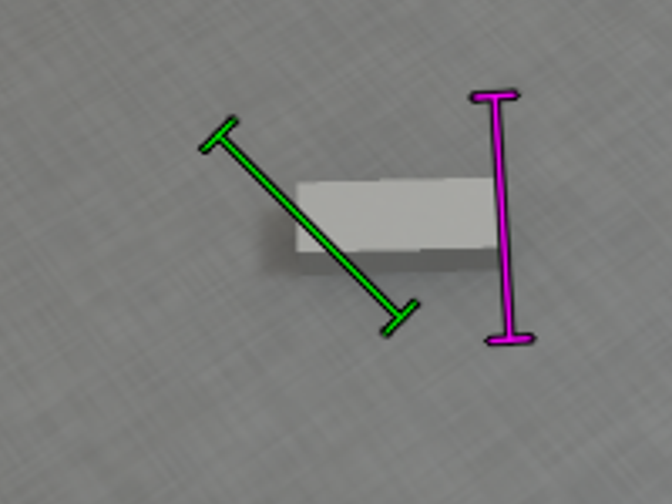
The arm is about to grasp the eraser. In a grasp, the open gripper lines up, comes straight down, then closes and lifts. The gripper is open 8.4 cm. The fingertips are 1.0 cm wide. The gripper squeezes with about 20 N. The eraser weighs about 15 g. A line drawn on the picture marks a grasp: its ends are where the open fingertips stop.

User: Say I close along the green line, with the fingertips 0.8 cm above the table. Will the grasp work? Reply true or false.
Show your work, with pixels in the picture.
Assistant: Open fingertips: (218, 135) and (400, 317)
Way in: clear.
The fingers overlap it by 0.5 cm from their tips.
They meet a corner or a slope.
That's too steep for friction to hold.
Answer: false
